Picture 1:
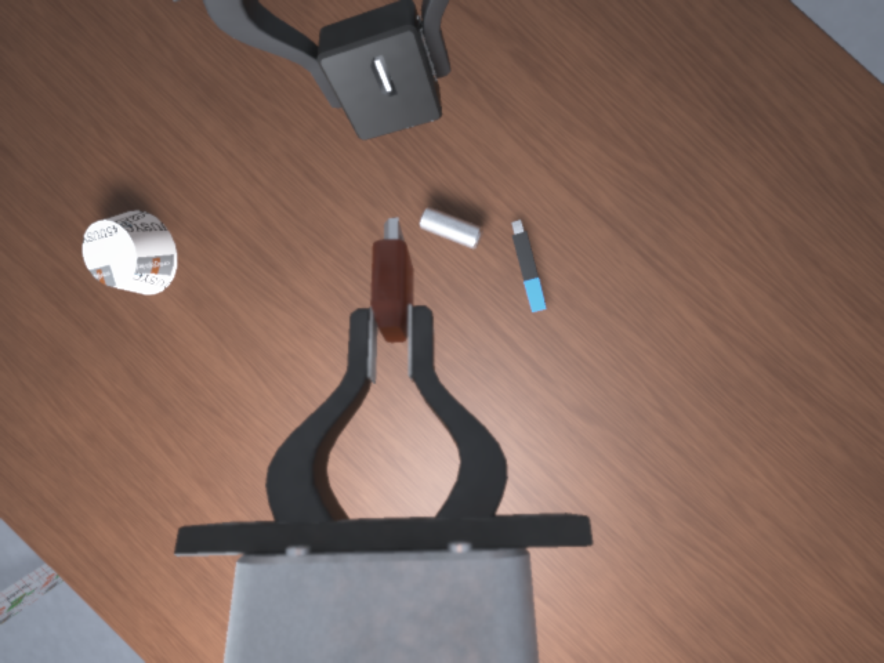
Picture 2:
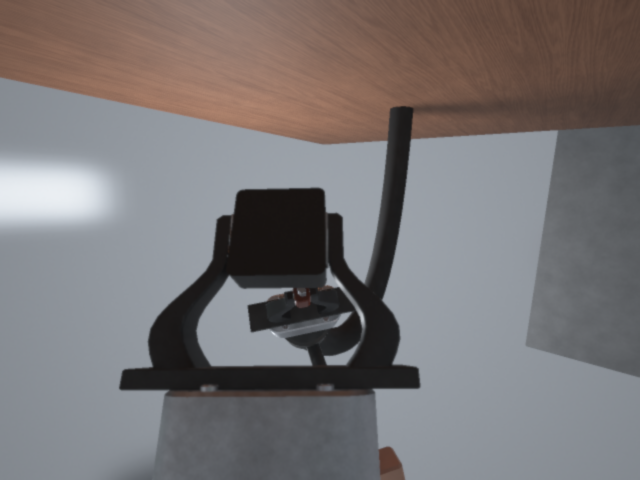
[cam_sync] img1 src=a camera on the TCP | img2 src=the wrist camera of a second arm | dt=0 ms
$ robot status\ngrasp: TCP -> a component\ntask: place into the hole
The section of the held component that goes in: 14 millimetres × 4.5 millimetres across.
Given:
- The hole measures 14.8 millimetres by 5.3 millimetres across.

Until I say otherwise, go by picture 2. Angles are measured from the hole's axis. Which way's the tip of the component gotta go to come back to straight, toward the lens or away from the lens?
Away
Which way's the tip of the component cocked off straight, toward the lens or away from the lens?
Toward
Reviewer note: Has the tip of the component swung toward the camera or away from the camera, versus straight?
The tip has swung 5.2° toward the camera.
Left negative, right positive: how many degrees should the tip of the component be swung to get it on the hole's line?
-2.4°
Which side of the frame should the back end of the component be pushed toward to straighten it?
Right
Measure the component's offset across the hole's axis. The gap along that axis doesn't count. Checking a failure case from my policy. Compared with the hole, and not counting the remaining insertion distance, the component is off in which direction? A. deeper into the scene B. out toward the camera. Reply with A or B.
A
